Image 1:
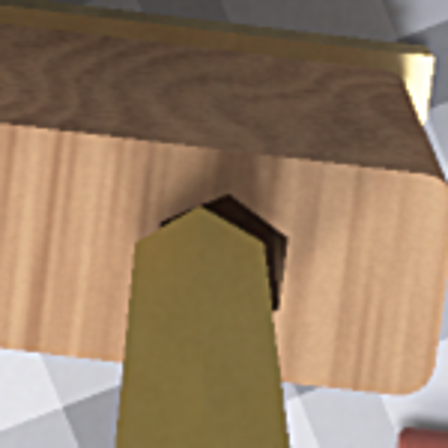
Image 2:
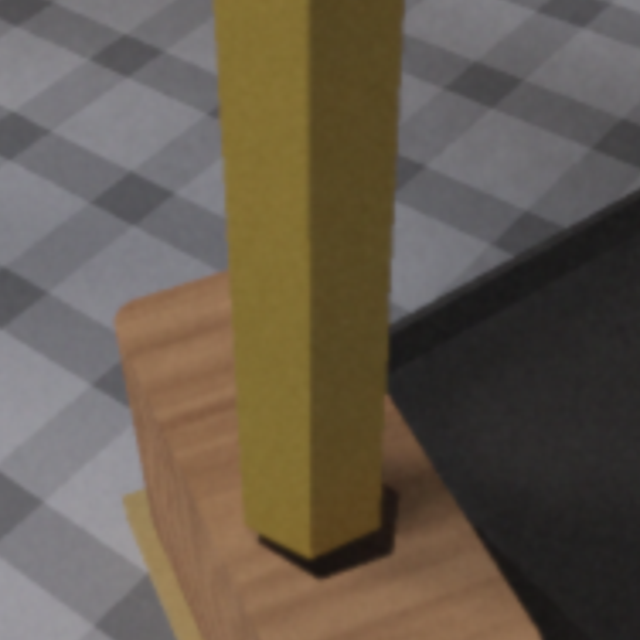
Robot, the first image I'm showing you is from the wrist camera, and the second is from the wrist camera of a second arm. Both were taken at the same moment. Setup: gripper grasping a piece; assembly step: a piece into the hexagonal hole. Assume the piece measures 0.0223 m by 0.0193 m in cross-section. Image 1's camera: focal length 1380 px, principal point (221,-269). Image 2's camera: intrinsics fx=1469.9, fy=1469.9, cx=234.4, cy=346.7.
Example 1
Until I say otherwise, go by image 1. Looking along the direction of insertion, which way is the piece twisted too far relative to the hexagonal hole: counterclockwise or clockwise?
counterclockwise
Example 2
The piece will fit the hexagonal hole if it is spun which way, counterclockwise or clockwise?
clockwise
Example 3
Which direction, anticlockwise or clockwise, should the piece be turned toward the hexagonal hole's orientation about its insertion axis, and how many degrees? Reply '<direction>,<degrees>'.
clockwise,6
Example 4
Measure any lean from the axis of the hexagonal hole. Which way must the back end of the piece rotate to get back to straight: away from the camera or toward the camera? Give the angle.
Away from the camera, 2°
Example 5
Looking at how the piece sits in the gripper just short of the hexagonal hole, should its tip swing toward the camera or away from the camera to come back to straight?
Its tip should swing 2° toward the camera.
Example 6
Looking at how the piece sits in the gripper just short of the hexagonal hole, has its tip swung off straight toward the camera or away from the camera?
Its tip has swung 2° away from the camera.
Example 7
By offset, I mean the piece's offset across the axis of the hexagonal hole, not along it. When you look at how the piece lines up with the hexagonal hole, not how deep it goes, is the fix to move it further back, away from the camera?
No
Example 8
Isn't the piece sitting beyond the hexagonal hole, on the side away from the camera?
Yes
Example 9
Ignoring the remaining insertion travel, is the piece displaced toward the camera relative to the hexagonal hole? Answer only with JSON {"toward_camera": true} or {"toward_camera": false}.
{"toward_camera": false}
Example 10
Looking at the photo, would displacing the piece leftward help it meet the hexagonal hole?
No
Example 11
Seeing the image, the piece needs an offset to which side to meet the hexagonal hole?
The right
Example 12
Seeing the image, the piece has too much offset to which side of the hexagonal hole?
The left
